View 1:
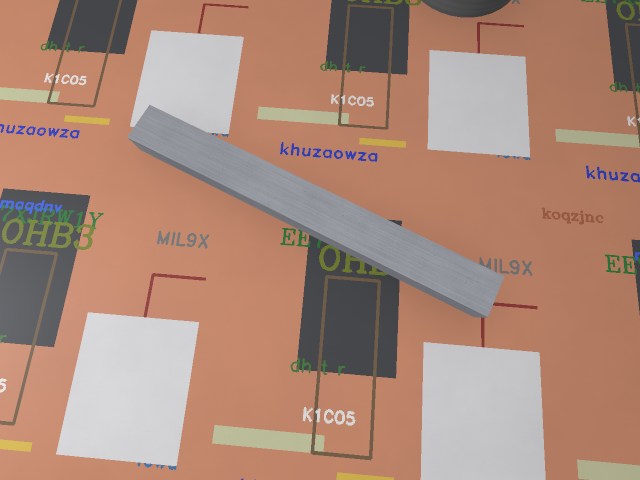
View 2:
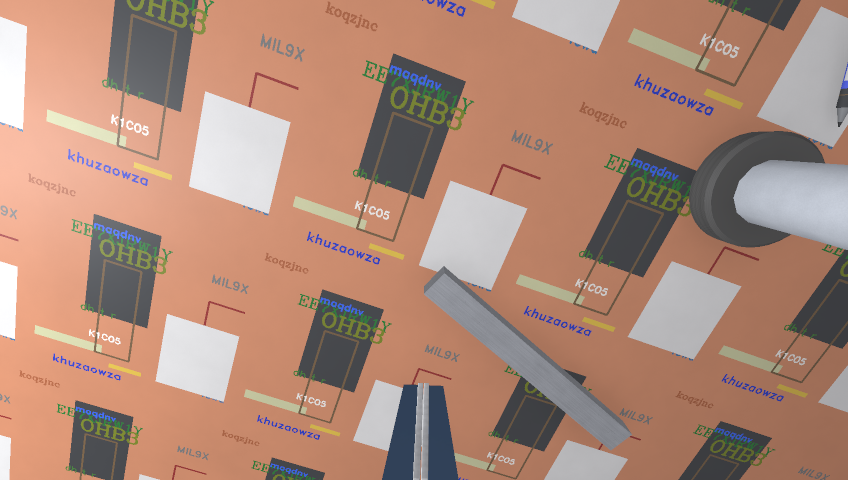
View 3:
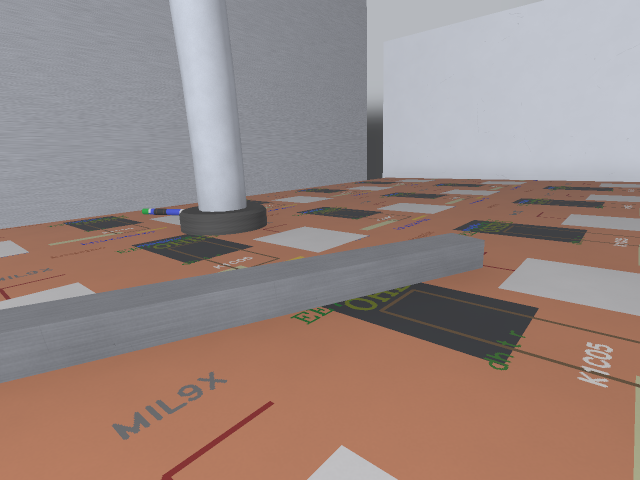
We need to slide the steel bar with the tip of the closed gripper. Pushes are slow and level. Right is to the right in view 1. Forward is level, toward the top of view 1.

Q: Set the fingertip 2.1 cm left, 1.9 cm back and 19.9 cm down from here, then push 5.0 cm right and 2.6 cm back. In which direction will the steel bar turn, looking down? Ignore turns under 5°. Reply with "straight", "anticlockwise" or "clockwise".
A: straight
